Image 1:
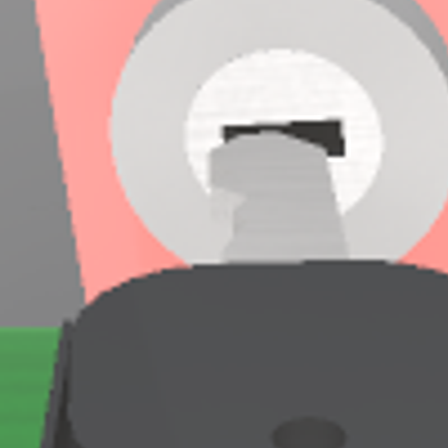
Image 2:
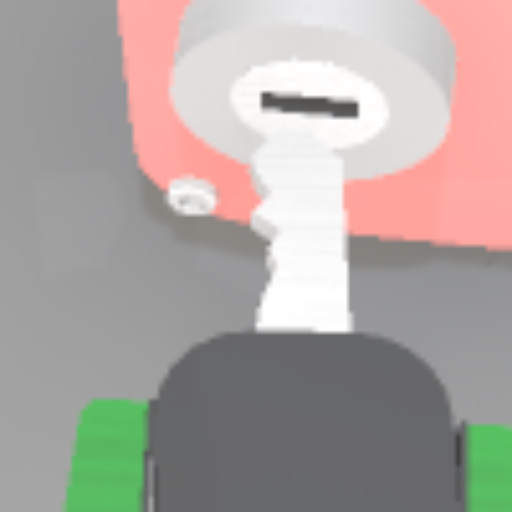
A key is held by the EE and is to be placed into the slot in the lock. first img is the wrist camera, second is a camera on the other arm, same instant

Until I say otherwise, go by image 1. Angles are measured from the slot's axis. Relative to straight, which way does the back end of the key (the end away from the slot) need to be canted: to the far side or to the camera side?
Far side
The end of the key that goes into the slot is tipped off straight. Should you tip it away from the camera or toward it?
toward
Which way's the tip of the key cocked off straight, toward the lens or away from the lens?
Away
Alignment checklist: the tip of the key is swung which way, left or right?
left
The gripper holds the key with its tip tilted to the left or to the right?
The tip is tilted to the left.
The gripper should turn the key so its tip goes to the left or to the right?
So the tip goes to the right.
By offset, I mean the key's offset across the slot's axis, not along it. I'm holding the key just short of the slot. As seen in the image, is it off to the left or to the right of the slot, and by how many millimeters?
To the left, 1 mm
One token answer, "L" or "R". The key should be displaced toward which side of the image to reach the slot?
R
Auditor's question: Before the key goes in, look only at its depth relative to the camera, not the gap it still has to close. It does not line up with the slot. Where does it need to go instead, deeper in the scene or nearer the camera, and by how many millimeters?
Deeper in the scene, 1 mm
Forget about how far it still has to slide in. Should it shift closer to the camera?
No
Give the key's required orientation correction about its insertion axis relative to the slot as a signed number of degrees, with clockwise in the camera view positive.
-6°
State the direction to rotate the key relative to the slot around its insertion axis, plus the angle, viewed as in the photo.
counterclockwise, 6°
